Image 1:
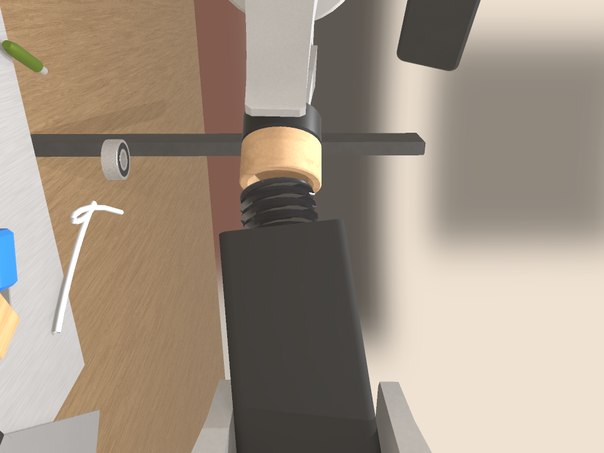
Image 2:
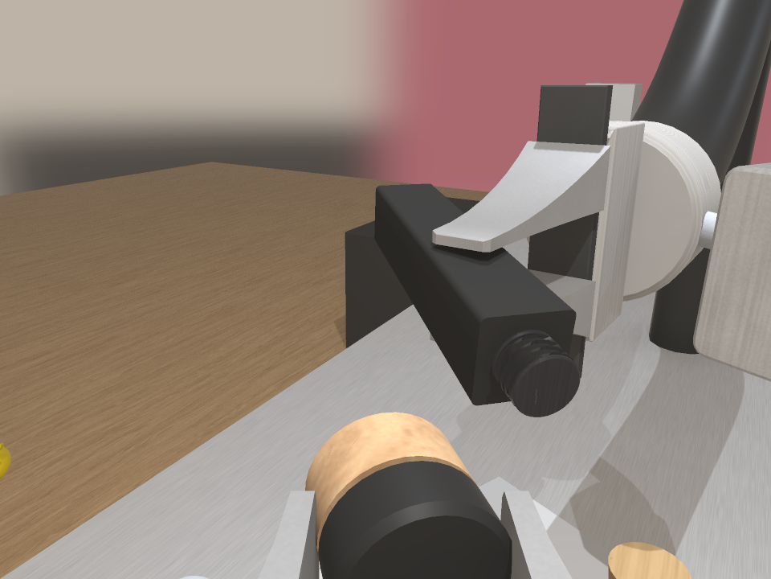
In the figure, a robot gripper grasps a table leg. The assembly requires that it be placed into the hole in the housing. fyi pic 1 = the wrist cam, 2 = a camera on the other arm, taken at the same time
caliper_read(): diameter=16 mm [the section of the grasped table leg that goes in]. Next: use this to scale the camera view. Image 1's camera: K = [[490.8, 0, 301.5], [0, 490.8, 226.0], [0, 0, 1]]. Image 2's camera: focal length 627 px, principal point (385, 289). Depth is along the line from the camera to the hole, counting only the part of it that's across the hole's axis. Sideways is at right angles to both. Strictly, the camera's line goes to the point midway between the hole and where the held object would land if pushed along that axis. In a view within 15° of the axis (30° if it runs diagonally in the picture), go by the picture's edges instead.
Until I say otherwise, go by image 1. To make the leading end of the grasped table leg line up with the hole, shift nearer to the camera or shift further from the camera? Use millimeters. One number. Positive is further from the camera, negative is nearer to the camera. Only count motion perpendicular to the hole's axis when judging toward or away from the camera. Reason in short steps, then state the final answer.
Image 1: tip at (276, 193), hole at (280, 185)
Image 2: tip at (547, 388), hole at (381, 480)
Let g be the gap along the axis, d the offset away from image 1's camera, and s the offset to the right in image 1
s ≈ -1.0 mm
In image 1 it looks 1.6 mm out along the axis: 0.9 g + 0.43 d = 1.6
In image 2 it looks 39.0 mm across the axis (right is positive): -0.96 d + 0.29 s = 39.0
Solving: g = 21.3 mm, d = -40.9 mm
=> 40.9

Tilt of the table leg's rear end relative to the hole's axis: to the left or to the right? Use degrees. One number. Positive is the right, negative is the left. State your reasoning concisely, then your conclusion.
Tip at (276, 193)
30 mm back along its center line: (293, 337)
If it were straight, that would be at (271, 338)
The difference has a component of 21.8 px to the right
At about 5.34 px/mm, that's 21.8 / 5.34 = 4.1 mm
Its rear end leans asin(4.1 / 30) = 8° that way, so its tip points to the left
=> 8

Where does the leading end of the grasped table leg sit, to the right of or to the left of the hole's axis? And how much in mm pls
1.0 mm left
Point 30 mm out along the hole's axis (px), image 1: (277, 281)
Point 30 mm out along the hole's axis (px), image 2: (346, 395)
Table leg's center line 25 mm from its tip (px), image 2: (499, 329)
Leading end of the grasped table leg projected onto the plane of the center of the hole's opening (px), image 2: (607, 443)
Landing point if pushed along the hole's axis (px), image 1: (279, 105)
